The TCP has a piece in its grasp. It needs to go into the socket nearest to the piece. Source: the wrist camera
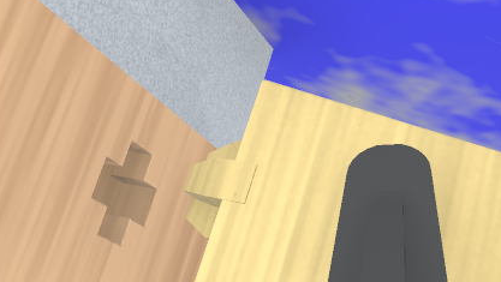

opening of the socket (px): (127, 192)
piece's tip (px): (202, 189)
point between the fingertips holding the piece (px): (397, 217)
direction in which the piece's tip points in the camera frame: [-0.95, -0.13, 0.30]
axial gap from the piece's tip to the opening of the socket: 17 mm
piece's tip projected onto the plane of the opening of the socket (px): (97, 173)
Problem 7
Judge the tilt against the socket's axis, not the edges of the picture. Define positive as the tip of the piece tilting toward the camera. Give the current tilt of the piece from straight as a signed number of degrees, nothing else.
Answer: 3
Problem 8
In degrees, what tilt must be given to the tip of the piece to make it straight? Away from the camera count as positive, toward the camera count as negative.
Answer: +3°
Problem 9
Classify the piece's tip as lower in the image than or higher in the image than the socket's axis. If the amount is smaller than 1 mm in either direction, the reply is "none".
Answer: higher
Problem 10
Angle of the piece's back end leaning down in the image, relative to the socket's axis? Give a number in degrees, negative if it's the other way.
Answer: 1
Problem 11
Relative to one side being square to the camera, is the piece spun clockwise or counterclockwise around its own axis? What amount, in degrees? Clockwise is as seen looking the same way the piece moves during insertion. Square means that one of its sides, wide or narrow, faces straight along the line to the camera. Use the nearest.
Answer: 16° clockwise
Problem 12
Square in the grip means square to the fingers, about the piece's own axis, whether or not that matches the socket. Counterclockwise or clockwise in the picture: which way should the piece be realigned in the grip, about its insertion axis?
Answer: clockwise
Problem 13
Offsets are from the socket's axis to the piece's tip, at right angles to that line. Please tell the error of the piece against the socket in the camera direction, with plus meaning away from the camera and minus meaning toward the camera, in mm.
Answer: -8 mm
